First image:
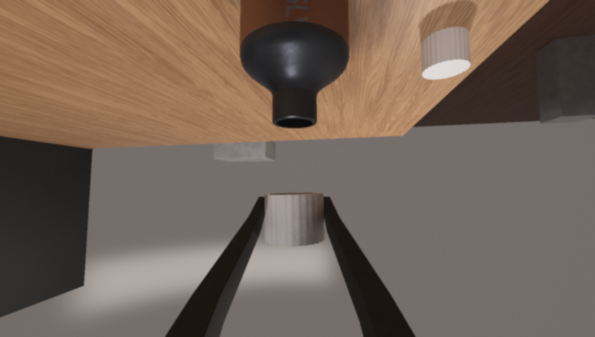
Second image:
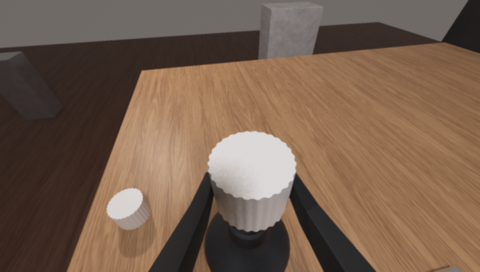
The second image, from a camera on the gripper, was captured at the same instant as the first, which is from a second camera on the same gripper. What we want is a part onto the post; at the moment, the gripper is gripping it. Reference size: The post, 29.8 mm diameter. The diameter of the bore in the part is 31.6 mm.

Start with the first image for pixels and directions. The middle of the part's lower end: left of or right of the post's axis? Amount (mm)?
0 mm

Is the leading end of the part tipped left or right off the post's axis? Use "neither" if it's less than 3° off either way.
neither

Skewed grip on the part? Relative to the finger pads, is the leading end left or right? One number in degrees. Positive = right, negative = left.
-1

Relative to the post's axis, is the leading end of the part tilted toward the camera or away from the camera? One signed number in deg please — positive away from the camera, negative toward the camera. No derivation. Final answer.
0

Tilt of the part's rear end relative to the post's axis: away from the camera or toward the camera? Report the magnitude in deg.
0°

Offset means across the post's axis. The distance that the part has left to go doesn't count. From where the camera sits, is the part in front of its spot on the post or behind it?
in front

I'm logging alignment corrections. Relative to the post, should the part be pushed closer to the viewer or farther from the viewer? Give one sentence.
It should be pushed farther from the viewer.

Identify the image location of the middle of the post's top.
(294, 123)

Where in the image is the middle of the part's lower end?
(293, 193)

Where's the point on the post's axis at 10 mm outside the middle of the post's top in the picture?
(294, 138)

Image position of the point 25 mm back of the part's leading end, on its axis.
(294, 235)

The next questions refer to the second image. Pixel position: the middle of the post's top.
(248, 217)

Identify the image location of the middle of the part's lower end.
(251, 195)

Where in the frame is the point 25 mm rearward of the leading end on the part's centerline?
(251, 163)

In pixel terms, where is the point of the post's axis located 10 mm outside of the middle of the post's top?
(248, 210)

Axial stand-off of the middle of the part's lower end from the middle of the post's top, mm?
46 mm

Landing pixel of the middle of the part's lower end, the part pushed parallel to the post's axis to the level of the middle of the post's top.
(248, 231)

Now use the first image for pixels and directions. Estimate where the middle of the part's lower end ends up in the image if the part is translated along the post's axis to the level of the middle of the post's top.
(294, 119)

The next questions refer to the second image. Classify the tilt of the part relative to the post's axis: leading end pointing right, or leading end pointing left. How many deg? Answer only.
right, 1°
